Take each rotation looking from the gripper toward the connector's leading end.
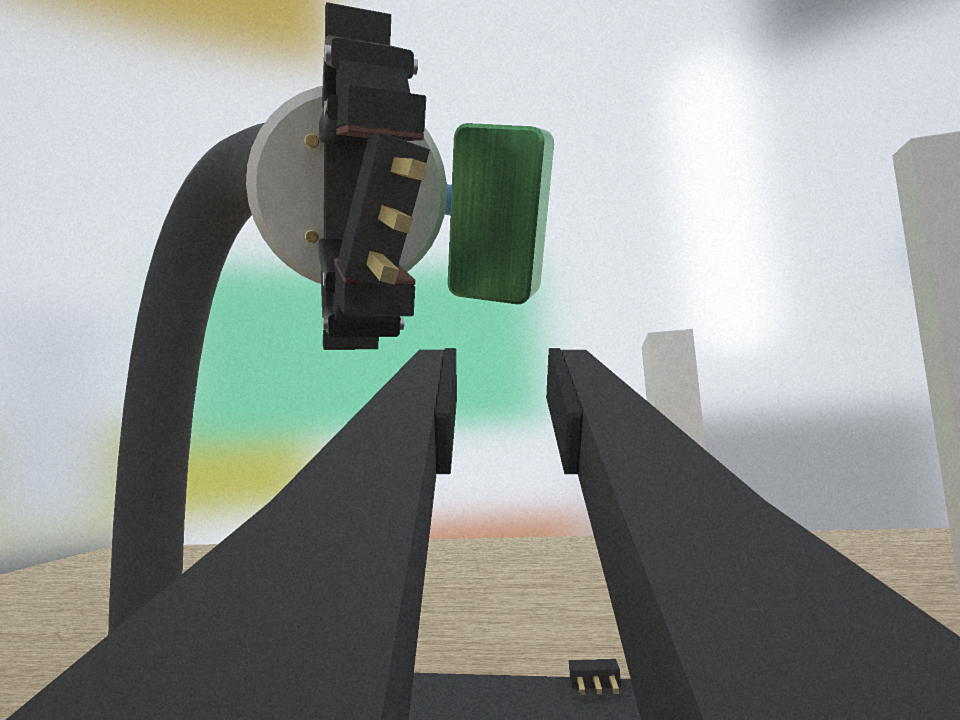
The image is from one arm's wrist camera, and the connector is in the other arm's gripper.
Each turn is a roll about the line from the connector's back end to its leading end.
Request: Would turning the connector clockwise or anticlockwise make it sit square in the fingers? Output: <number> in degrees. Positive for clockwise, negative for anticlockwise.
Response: +13

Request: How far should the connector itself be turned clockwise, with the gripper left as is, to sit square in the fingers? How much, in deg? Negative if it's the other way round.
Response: +13
